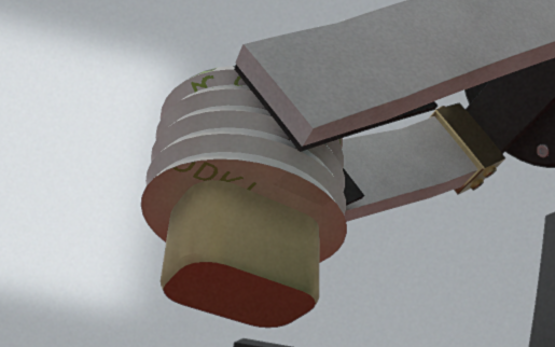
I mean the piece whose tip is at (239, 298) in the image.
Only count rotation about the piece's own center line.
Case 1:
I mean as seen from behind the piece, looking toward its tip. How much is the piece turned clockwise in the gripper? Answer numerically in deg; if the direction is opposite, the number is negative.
-13
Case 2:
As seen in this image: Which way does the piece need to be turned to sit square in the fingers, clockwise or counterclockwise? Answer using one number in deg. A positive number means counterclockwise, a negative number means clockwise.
13
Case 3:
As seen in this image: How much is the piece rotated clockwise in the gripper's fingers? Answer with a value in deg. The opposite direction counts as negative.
13
